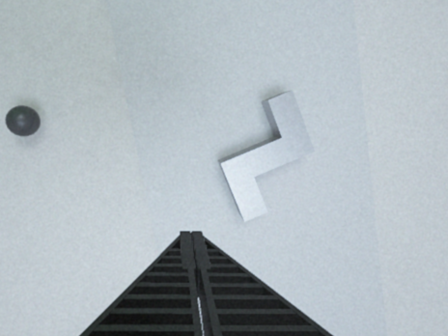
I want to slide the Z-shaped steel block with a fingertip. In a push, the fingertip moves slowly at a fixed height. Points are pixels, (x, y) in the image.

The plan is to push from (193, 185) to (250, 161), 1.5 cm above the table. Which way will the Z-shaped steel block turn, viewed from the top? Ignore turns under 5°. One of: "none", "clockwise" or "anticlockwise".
none
